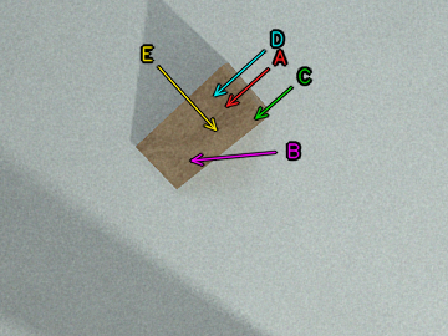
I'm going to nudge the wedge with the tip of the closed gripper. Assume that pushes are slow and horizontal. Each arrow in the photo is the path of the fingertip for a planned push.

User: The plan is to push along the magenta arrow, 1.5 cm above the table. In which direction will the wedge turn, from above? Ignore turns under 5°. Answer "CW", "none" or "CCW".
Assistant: CW
